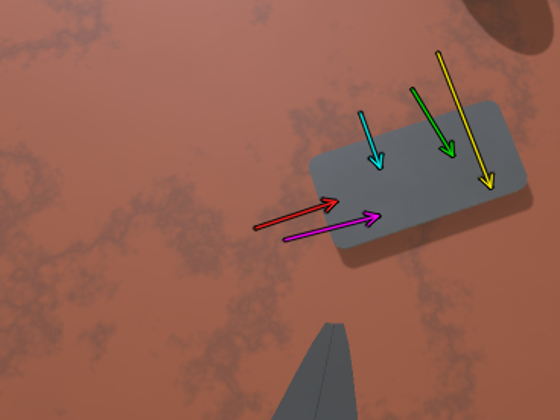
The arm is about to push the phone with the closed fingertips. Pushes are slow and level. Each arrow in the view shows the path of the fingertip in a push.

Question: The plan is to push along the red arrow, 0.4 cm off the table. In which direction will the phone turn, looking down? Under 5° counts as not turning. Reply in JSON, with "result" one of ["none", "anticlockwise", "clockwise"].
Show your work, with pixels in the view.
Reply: The push goes from (255, 228) to (336, 201).
In the view, it goes mostly right.
The center of mass is at (417, 173).
The push's line passes through the center of mass.
Pushing right, through the center of mass, slides it with almost no turn.
Answer: {"result": "none"}
